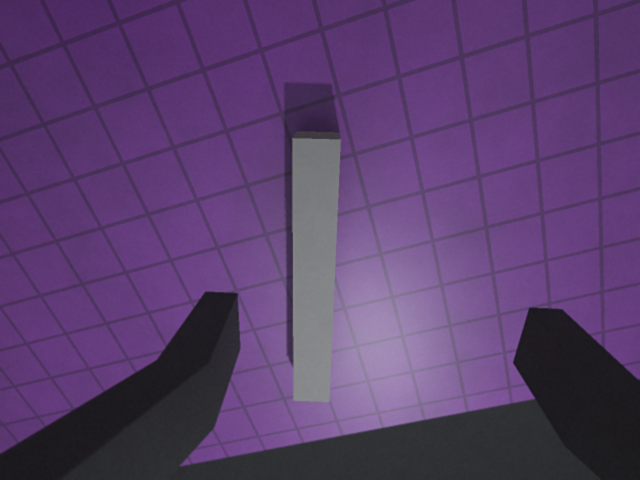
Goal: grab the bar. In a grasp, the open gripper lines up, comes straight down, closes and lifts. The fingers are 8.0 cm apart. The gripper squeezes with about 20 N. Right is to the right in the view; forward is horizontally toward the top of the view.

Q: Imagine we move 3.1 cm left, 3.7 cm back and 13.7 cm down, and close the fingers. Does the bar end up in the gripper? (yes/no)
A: yes

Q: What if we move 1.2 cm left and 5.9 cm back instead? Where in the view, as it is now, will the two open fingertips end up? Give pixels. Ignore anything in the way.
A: (218, 464) and (449, 476)

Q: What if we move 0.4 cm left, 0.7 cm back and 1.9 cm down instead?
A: (240, 305) and (478, 317)

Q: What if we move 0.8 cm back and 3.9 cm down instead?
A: (263, 279) and (471, 289)

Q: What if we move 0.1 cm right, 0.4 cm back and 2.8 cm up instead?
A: (216, 409) and (576, 428)
